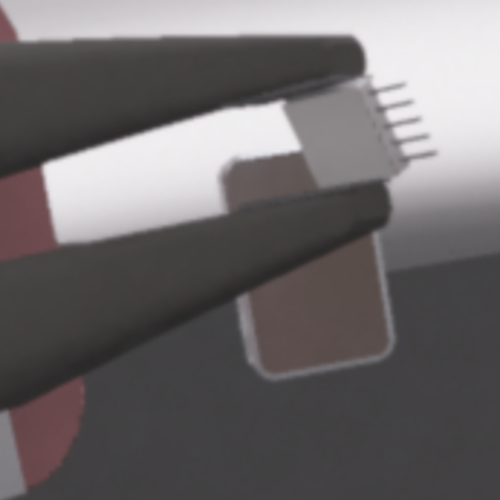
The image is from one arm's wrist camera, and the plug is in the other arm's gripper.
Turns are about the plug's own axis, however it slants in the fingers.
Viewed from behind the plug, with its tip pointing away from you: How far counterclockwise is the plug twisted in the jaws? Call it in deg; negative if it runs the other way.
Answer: -23
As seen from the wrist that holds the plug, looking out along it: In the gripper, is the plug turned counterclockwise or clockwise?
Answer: Clockwise
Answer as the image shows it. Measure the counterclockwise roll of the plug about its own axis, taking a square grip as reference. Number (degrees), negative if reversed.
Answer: 23
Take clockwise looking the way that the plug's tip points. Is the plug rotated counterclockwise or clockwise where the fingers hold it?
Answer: Clockwise
